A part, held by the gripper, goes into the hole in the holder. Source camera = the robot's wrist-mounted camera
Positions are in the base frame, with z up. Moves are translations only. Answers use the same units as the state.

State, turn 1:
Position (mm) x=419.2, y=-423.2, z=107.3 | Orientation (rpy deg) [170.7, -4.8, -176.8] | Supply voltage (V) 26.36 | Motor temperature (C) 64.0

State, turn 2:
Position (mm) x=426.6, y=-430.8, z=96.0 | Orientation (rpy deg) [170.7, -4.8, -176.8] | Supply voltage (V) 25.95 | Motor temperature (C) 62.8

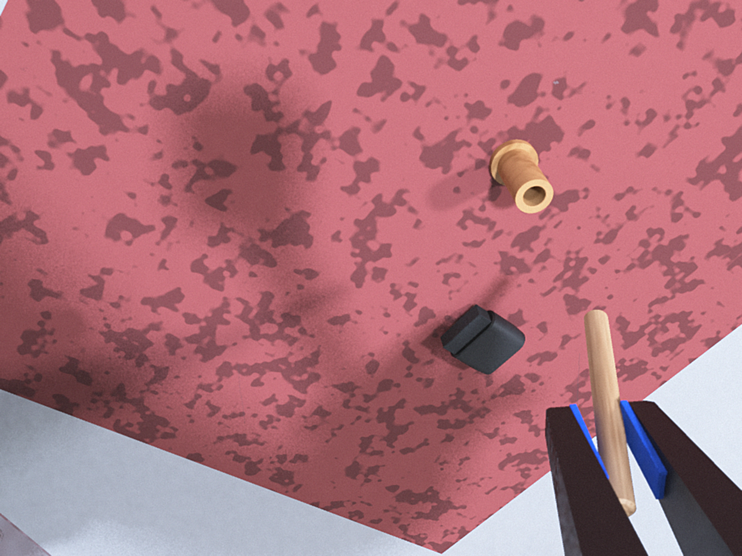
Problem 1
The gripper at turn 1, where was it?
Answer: x=419.2, y=-423.2, z=107.3
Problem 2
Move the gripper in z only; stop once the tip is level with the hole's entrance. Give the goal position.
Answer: x=426.6, y=-430.8, z=55.8
